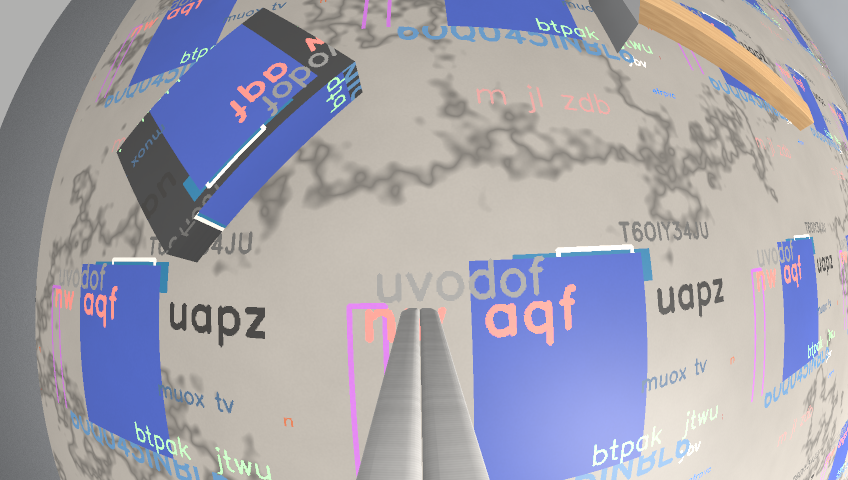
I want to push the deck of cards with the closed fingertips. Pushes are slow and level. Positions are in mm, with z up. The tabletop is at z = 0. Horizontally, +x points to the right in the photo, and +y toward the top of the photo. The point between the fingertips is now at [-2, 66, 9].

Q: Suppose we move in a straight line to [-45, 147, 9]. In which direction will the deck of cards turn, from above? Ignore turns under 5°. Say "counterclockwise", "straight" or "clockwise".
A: counterclockwise

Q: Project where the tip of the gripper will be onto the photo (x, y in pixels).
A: [300, 70]

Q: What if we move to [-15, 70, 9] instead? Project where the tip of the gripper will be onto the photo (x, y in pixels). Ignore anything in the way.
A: [369, 297]

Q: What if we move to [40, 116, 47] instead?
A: [609, 70]

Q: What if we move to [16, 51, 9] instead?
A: [488, 369]
